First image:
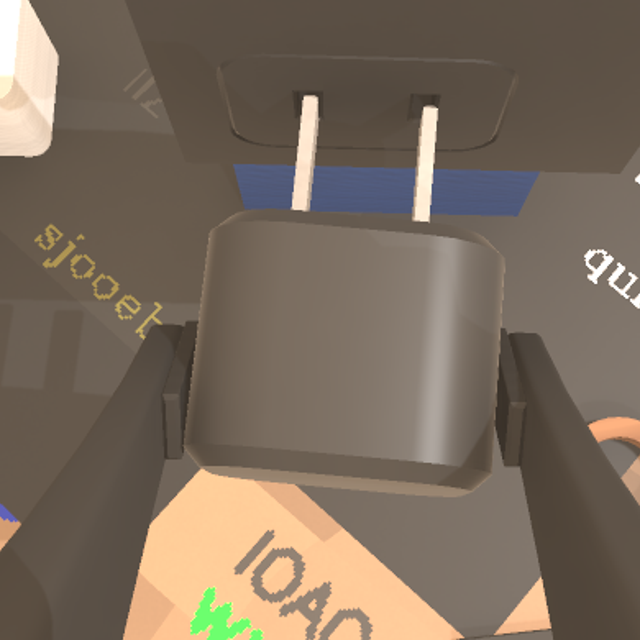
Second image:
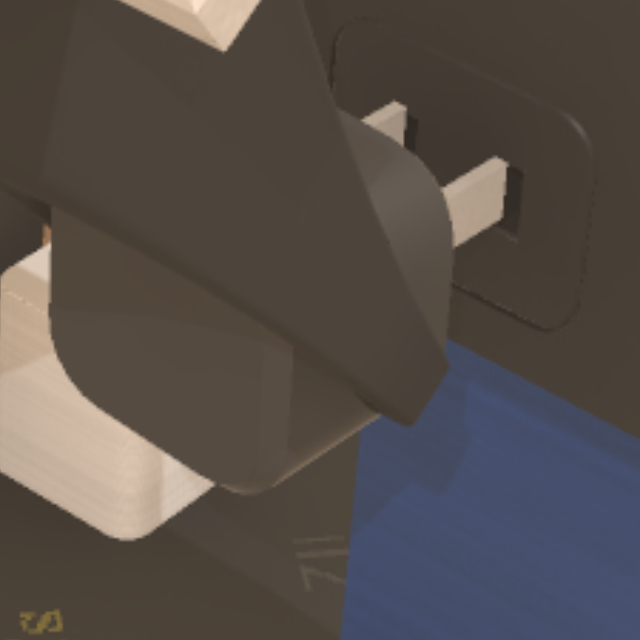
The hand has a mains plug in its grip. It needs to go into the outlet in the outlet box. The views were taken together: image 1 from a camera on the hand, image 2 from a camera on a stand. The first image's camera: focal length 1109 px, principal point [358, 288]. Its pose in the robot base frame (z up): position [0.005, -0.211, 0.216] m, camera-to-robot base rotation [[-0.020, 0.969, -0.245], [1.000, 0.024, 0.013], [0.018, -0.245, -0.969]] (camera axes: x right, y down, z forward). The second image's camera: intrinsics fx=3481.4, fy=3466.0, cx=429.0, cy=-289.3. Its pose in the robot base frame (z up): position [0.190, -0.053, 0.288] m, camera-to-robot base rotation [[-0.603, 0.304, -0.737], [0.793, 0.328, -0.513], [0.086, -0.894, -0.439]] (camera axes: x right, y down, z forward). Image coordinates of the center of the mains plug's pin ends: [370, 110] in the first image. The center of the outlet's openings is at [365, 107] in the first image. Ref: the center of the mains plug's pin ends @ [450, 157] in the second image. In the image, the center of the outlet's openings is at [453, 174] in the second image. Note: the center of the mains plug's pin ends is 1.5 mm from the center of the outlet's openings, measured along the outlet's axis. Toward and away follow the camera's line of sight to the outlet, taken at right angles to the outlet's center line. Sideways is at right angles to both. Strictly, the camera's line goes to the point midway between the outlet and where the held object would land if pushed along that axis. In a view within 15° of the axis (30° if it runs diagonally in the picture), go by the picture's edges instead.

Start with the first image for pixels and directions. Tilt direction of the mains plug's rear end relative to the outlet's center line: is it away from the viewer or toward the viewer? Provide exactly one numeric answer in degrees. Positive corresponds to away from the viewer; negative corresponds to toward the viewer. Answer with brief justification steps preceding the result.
If it were straight, the mains plug would be seen about 67° from end-on
It's seen about 68° from end-on
Its rear end leans 68 - 67 = 1° away from the viewer, so its tip points toward the viewer
Answer: 1
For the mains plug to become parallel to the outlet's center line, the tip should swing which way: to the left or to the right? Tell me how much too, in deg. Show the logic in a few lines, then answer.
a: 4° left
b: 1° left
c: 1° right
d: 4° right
Tip at [370, 110]
30 mm back along its center line: [344, 385]
If it were straight, that would be at [364, 385]
The difference has a component of 20.2 px to the left
At about 9.82 px/mm, that's 20.2 / 9.82 = 2.1 mm
Its rear end leans asin(2.1 / 30) = 4° that way, so its tip points to the right
Answer: a
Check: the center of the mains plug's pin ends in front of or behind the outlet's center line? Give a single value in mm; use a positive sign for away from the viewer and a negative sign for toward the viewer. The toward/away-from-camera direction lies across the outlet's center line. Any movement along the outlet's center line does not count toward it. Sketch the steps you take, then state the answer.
The first image: tip at [370, 110], outlet at [365, 107]
The second image: tip at [450, 157], outlet at [453, 174]
Let g be the gap along the axis, d the offset away from the first image's camera, and s the offset to the right in the first image
s ≈ 0.5 mm
In the first image it looks 0.3 mm out along the axis: 0.92 g + 0.4 d = 0.3
In the second image it looks -1.5 mm across the axis (down is positive): 0.65 d + 0.76 s = -1.5
Solving: g = 1.6 mm, d = -2.9 mm
Answer: -2.9
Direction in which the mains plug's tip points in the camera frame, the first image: [0.09, -0.97, 0.22]
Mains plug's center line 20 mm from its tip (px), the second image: [307, 242]
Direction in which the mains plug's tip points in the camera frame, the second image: [0.66, -0.30, 0.69]
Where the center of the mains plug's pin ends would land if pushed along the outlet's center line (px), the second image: [460, 151]
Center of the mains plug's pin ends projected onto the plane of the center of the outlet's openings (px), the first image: [370, 97]
